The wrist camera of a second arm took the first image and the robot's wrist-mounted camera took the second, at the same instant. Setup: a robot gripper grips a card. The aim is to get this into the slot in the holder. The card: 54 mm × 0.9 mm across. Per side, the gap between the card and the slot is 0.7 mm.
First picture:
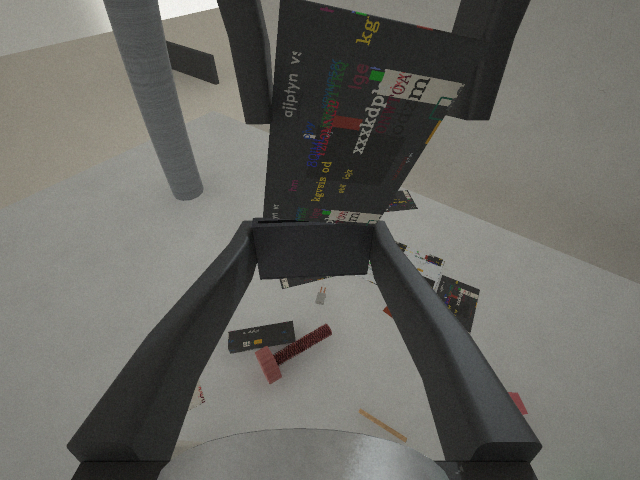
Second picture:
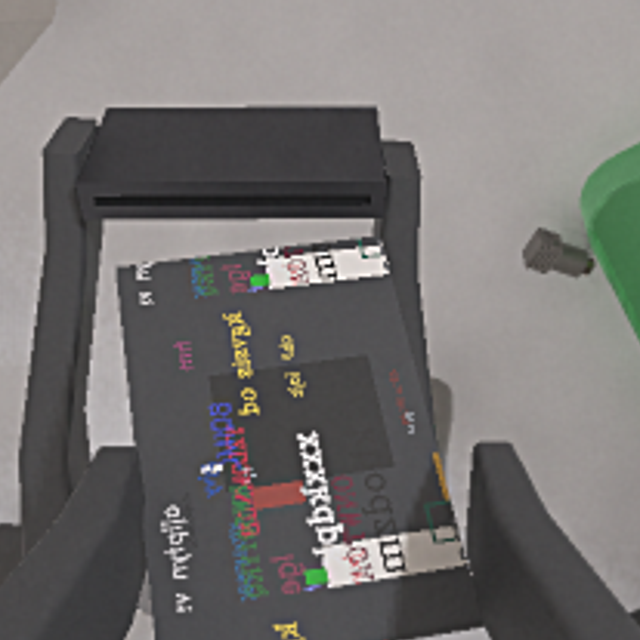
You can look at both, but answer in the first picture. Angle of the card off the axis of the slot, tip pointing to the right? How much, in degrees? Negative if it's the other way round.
-11
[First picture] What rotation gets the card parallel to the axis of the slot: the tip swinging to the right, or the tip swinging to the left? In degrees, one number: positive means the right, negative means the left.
11
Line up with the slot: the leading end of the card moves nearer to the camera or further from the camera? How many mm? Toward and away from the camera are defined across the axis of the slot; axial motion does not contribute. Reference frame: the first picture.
further, 8.3 mm
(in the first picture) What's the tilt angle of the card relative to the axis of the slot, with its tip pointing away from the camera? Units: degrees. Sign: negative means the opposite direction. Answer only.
19
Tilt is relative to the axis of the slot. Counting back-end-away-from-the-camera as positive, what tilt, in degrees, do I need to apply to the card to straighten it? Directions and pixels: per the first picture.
19 degrees
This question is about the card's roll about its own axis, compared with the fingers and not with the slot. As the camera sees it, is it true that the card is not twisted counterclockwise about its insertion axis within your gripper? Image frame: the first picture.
Yes
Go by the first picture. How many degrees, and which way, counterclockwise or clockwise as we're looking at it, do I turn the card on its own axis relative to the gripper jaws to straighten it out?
2 degrees counterclockwise
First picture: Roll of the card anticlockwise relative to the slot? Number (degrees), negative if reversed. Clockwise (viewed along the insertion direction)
0
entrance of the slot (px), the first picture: [313, 220]
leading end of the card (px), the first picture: [320, 221]
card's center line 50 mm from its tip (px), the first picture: [350, 138]
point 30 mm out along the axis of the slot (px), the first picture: [312, 165]
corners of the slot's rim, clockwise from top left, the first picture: [258, 220], [367, 216], [367, 219], [257, 223]
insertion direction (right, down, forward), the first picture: [-0.01, 0.78, 0.63]
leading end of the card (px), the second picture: [249, 251]
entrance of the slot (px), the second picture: [233, 200]
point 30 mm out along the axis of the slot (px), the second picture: [222, 280]
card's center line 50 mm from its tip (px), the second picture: [289, 464]
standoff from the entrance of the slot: 5.1 mm
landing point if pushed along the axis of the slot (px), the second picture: [251, 239]
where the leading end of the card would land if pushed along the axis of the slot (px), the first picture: [320, 230]
